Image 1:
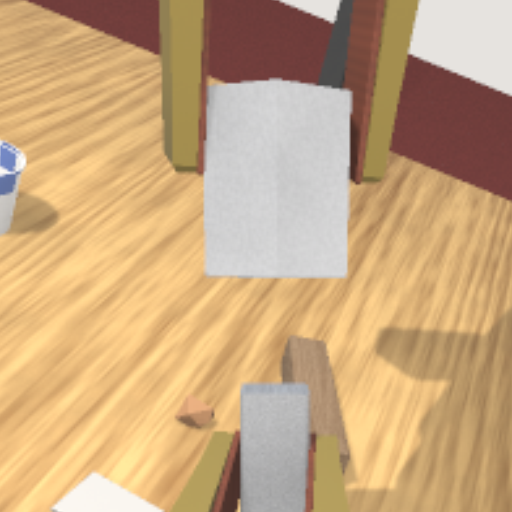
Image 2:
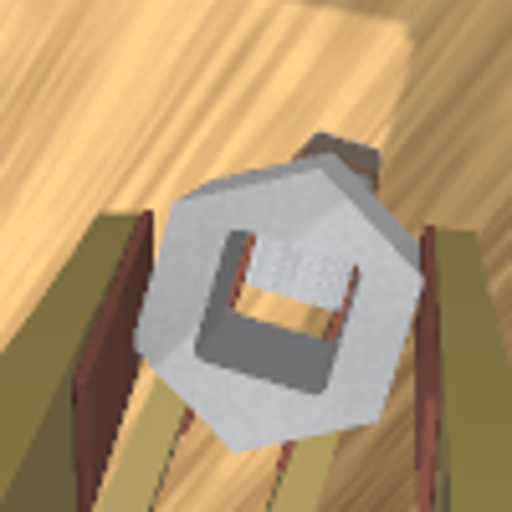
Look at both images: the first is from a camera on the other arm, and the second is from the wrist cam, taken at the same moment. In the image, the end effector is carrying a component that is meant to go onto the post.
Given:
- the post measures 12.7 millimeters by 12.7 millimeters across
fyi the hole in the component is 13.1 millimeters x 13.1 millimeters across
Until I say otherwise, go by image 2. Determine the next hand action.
It's lined up and straight, so guide it straight on.
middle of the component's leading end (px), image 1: [276, 276]
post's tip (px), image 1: [275, 388]
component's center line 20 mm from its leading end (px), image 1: [276, 160]
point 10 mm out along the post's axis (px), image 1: [275, 335]
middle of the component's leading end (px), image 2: [296, 271]
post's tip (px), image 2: [305, 250]
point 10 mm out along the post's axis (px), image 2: [301, 260]
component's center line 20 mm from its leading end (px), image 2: [284, 297]
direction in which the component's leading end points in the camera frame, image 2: [0.02, -0.15, 0.99]
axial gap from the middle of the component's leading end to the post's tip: 20.6 mm
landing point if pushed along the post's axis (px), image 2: [306, 250]
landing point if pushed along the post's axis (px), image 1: [275, 388]
